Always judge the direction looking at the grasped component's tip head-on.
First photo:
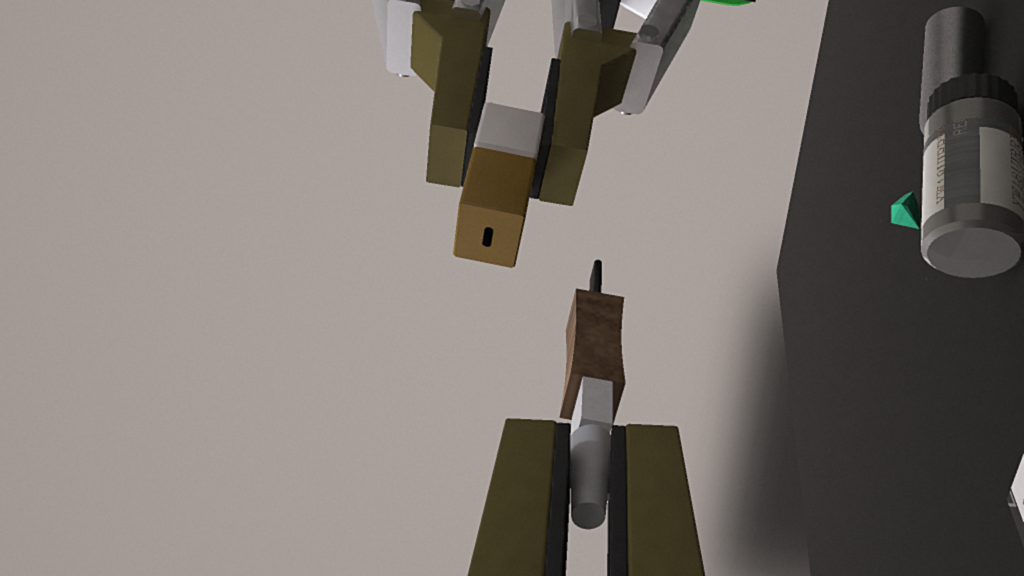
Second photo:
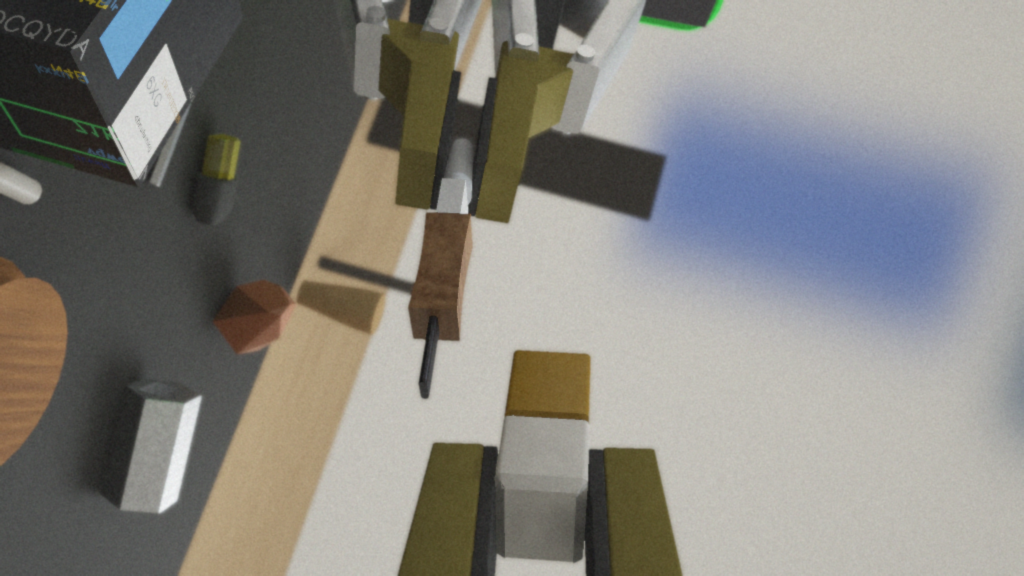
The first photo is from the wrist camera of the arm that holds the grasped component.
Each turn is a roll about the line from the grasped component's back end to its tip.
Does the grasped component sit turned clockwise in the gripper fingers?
No

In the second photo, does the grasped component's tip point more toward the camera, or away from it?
Toward

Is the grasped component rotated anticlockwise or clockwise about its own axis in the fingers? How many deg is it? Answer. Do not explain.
10 deg anticlockwise
